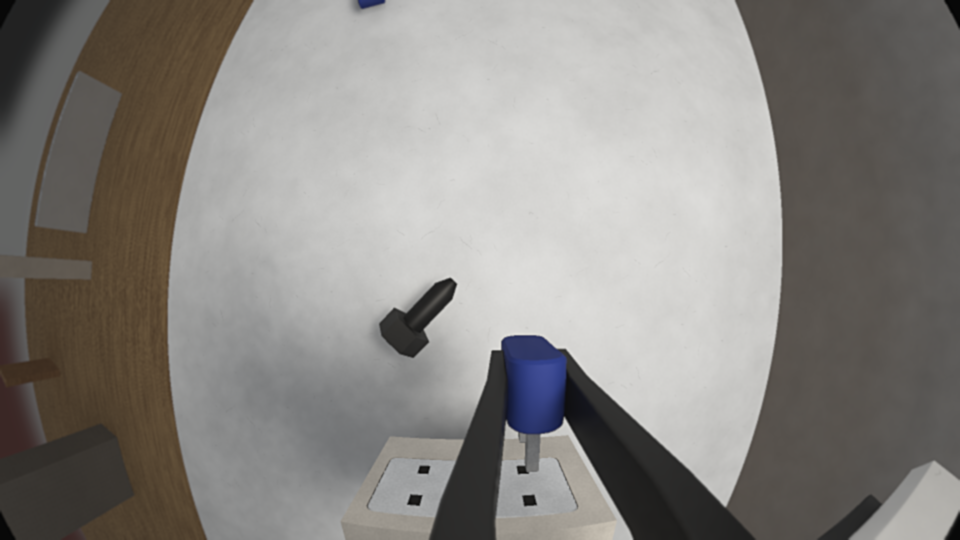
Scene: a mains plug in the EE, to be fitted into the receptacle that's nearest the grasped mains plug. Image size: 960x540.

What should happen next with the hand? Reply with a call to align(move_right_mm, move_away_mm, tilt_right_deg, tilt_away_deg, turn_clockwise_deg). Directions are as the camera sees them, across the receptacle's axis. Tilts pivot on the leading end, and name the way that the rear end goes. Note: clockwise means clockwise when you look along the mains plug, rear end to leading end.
align(0.0, -0.1, 0, 0, 0)
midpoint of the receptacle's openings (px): [525, 484]
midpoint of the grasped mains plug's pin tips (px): [527, 453]
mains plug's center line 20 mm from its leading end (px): [528, 404]
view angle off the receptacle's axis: 55°
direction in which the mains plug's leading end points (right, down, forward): [0.01, 1.00, -0.03]
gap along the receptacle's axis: 14.6 mm
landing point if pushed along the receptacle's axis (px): [525, 483]
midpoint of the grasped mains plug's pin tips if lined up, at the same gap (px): [527, 453]
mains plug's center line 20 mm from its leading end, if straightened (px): [528, 404]
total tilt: 0°
